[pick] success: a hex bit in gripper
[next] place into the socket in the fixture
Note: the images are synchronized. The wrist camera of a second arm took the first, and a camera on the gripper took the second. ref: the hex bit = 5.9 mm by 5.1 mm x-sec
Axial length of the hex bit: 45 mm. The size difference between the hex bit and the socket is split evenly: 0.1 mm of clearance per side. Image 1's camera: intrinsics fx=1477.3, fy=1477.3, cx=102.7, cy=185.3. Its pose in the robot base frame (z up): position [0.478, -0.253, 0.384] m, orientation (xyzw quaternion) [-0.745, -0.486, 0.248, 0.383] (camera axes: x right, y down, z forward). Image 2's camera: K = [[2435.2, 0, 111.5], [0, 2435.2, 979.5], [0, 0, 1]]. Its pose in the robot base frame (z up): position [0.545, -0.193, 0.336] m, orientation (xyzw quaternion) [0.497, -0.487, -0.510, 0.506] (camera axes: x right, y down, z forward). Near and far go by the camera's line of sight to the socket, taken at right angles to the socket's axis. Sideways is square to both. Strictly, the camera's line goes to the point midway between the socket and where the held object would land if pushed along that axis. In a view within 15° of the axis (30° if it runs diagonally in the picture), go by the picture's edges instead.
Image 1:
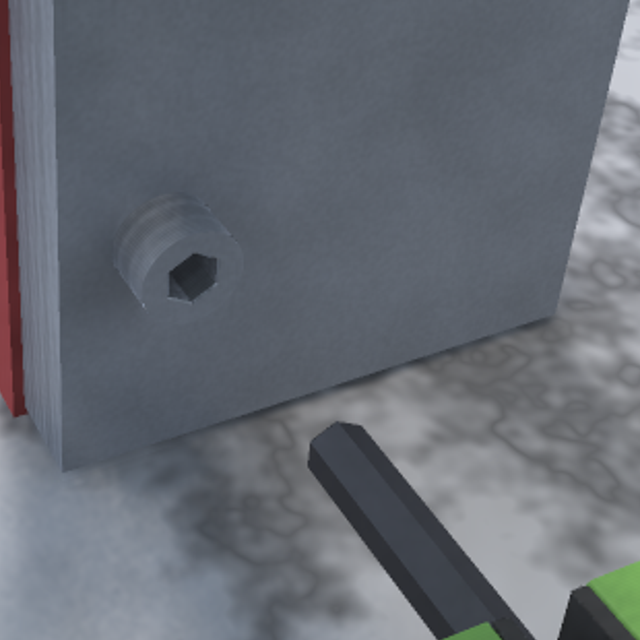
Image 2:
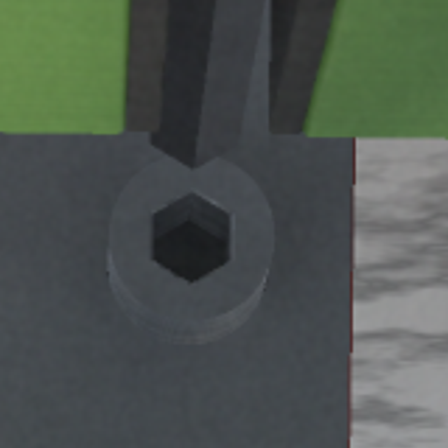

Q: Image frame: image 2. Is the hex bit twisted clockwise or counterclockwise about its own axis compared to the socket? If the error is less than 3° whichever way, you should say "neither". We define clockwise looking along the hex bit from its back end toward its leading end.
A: neither

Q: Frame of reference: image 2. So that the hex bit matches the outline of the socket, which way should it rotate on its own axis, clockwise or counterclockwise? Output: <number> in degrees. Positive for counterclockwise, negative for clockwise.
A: 0.0

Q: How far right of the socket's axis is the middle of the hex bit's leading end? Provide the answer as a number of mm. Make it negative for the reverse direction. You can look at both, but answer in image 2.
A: -0.9

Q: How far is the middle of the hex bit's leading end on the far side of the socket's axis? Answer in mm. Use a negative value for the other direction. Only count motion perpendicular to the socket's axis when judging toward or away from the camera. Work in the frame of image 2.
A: -0.3

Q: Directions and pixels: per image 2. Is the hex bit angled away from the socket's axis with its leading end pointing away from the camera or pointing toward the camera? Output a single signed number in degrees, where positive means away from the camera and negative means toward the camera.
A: 0.0
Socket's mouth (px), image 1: [193, 278]
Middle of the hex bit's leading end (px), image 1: [332, 443]
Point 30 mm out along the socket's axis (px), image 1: [353, 486]
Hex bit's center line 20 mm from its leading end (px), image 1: [467, 616]
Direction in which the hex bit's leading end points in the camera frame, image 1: [-0.40, -0.54, 0.74]
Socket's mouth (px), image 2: [191, 236]
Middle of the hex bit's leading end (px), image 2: [193, 120]
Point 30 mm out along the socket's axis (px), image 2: [213, 89]
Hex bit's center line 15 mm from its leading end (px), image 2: [205, 27]
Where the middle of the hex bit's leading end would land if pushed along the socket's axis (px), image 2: [179, 238]
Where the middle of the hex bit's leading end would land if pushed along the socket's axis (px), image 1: [201, 275]

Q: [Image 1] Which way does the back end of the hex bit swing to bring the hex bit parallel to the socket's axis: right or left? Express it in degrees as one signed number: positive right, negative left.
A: 0.0
